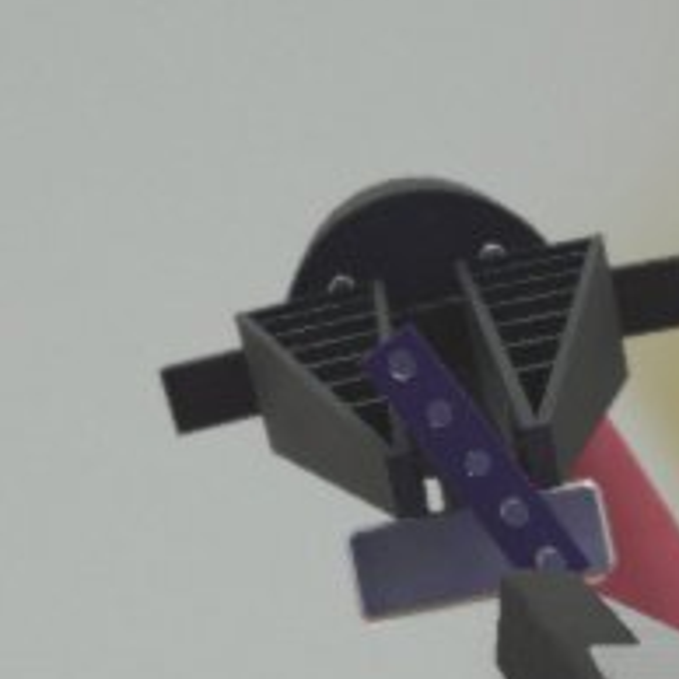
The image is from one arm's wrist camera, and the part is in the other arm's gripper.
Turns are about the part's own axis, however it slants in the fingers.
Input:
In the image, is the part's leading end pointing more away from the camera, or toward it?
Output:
Toward
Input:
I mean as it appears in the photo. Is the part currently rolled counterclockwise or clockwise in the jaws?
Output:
Counterclockwise
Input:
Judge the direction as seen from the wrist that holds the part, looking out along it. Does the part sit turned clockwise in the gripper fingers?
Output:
Yes
